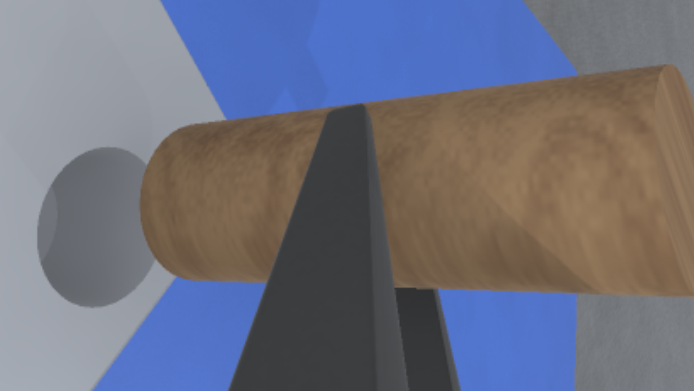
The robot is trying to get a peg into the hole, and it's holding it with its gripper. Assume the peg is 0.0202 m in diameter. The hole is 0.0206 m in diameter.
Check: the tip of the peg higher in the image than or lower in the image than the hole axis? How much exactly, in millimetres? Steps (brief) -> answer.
Tip at (200, 200), hole at (105, 225)
Gap along the axis ≈ 11.1 mm
Pushed straight in, it lands at (142, 200)
Its miss has a component of 25.9 px toward the top of the picture
Scale that way ≈ 7.59 px/mm
Offset = 25.9 / 7.59 = 3.4 mm
Answer: 3.4 mm higher

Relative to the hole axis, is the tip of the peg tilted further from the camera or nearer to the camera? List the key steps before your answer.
Tip at (200, 200)
50 mm back along its center line: (565, 182)
If it were straight, that would be at (574, 201)
The difference has a component of 7.0 px nearer to the camera
At about 3.24 px/mm, that's 7.0 / 3.24 = 2.2 mm
Its rear end leans asin(2.2 / 50) = 3° that way, so its tip points further from the camera
Answer: Further

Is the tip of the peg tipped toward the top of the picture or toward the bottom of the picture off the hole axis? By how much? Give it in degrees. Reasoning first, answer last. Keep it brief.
Tip at (200, 200)
50 mm back along its center line: (565, 182)
If it were straight, that would be at (574, 201)
The difference has a component of 18.3 px toward the top of the picture
At about 10.53 px/mm, that's 18.3 / 10.53 = 1.7 mm
Its rear end leans asin(1.7 / 50) = 2° that way, so its tip points toward the bottom of the picture
Answer: 2 deg down

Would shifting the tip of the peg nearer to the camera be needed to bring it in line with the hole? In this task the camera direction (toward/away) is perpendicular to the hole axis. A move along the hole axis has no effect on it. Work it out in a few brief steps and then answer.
Tip at (200, 200), hole at (105, 225)
Gap along the axis ≈ 11.1 mm
Pushed straight in, it lands at (142, 200)
Its miss has a component of 34.4 px further from the camera
Scale that way ≈ 5.8 px/mm
Offset = 34.4 / 5.8 = 5.9 mm
Answer: Yes
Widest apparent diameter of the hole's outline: 162 px
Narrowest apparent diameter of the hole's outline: 124 px
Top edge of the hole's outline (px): (113, 147)
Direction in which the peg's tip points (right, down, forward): [-0.82, 0.16, 0.55]
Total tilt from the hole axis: 3 deg
